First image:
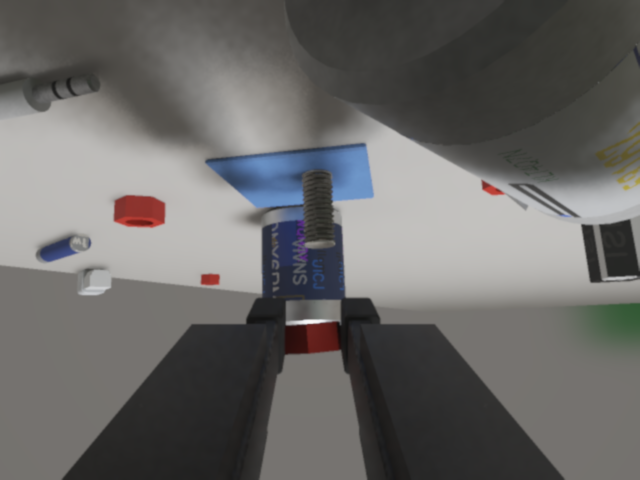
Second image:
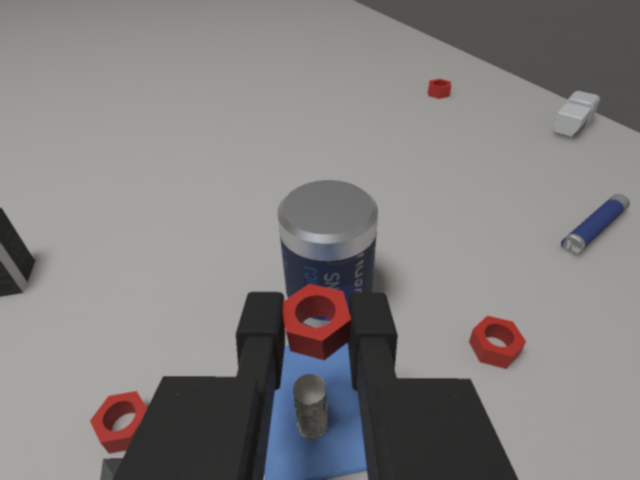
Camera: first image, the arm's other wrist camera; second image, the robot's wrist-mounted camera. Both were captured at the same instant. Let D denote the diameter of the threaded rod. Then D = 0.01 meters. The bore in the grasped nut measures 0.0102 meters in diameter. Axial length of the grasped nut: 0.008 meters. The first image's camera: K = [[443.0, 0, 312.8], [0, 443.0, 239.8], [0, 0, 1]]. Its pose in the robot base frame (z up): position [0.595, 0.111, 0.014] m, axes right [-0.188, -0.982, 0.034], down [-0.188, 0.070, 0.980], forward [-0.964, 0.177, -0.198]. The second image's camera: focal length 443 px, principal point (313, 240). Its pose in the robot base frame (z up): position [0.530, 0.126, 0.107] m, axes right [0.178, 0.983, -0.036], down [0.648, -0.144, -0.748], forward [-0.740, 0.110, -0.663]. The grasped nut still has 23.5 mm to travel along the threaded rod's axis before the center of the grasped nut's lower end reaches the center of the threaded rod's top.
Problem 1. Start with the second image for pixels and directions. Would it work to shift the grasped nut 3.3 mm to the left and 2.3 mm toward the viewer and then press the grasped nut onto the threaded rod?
Not yet. Tilt the grasped nut's back end 3° to the right, pivoting on its leading end. Then make that move, and guide it straight on.
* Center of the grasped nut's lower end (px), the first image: (312, 323)
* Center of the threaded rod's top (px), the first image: (319, 245)
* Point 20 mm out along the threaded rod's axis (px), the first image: (322, 311)
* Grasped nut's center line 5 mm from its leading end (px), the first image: (313, 339)
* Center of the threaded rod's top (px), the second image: (309, 387)
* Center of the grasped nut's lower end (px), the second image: (317, 331)
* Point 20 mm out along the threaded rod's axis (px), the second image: (306, 347)
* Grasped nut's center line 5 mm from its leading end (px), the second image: (316, 319)
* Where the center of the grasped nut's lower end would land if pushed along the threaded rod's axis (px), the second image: (320, 379)
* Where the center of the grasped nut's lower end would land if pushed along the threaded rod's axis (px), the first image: (309, 247)
